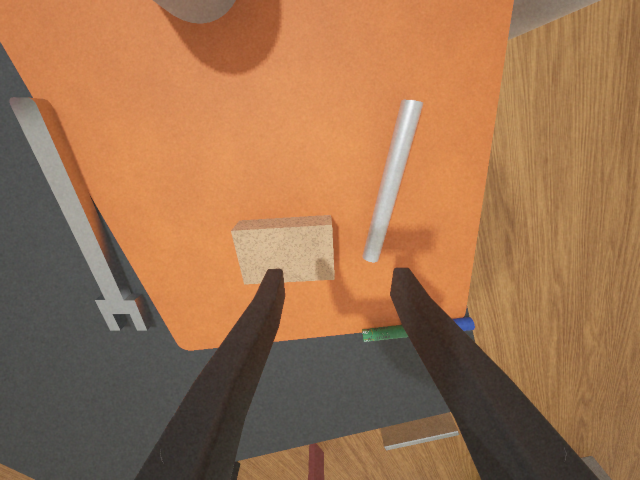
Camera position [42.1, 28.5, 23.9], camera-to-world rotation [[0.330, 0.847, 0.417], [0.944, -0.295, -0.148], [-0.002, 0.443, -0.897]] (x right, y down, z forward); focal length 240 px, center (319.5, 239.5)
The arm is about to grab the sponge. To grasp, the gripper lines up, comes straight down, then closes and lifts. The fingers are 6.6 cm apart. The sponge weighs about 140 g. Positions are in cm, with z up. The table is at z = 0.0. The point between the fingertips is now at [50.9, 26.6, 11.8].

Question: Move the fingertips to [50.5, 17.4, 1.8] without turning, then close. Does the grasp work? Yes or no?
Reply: No
